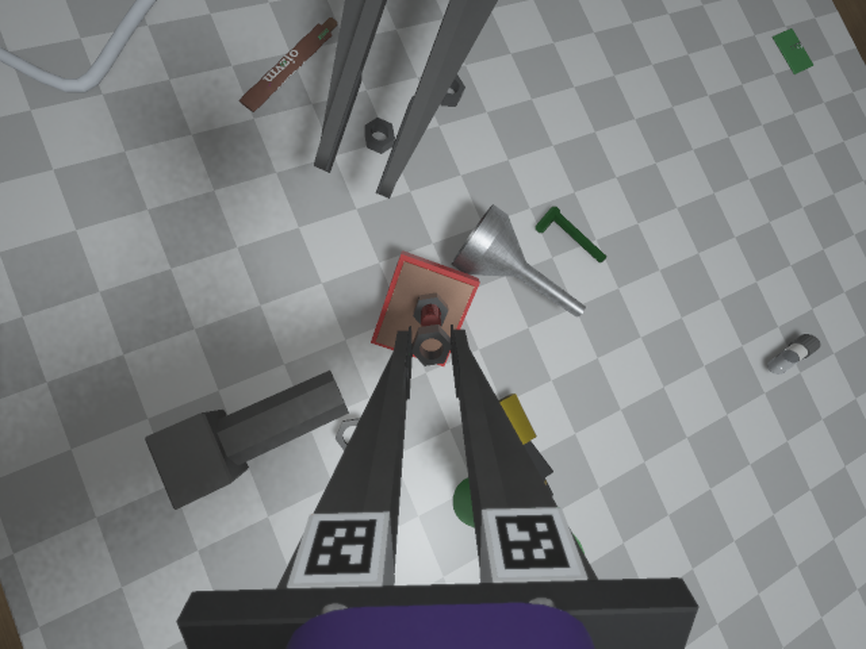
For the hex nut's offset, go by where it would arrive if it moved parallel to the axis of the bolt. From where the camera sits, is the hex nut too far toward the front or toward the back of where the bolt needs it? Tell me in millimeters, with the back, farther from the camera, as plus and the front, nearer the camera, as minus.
+5.4 mm
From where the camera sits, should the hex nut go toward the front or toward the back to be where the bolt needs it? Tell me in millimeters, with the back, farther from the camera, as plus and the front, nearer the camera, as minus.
-5.4 mm
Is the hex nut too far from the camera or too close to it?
Too far from the camera, by 5.4 mm.
